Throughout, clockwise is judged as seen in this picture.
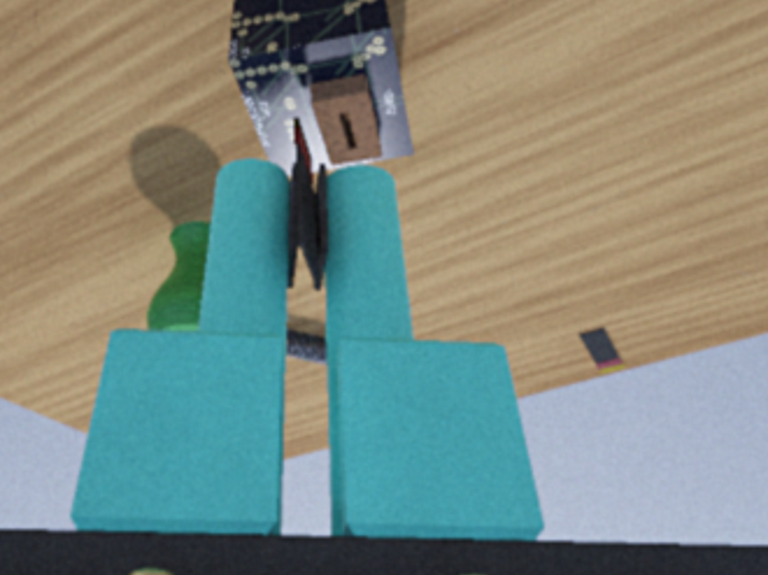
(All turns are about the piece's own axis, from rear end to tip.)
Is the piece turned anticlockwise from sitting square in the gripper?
Yes

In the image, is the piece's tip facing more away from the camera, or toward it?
Away

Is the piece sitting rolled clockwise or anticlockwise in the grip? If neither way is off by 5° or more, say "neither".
Anticlockwise
